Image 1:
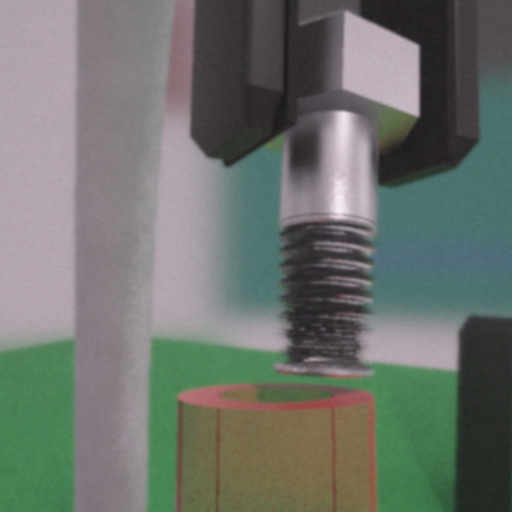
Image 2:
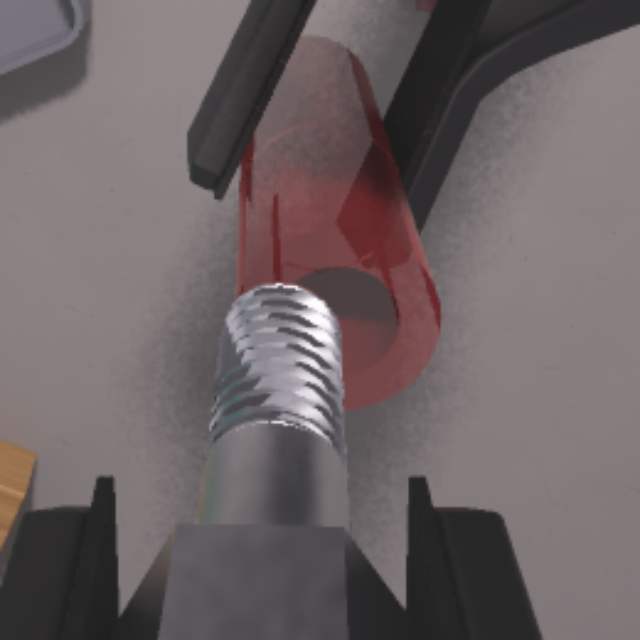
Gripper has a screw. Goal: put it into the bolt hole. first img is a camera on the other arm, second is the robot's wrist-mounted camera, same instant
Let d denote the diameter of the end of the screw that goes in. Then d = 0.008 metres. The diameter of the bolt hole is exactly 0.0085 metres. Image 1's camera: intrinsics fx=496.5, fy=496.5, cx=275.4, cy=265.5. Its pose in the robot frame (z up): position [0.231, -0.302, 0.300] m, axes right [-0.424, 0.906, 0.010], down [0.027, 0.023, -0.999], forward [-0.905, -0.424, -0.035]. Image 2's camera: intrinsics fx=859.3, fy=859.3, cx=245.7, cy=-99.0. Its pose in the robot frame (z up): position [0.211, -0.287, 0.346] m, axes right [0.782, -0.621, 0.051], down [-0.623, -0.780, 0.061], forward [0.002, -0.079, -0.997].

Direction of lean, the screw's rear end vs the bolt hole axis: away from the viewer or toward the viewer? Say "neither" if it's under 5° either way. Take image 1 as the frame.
neither

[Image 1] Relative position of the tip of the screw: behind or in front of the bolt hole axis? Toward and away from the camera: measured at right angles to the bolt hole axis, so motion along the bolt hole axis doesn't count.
behind

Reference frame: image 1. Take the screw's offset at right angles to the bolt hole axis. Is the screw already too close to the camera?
No

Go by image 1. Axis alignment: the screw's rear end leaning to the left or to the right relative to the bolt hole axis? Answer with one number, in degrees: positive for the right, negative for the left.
3

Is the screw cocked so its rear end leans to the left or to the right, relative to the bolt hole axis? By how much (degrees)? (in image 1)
right, 3°

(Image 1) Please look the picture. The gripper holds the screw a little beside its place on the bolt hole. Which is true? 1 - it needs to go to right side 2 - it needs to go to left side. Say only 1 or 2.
2

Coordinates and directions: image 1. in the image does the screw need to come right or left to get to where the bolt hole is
left
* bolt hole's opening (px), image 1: [275, 394]
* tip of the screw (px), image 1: [322, 374]
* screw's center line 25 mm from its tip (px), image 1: [333, 73]
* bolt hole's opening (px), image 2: [337, 321]
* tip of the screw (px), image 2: [281, 331]
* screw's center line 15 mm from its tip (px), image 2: [271, 542]
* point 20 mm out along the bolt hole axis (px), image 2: [378, 621]
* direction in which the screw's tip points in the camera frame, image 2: [0.07, -0.22, 0.97]
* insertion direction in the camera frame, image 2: [0.01, -0.20, 0.98]
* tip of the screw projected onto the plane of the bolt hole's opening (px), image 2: [280, 317]
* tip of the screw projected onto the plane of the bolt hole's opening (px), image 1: [322, 391]
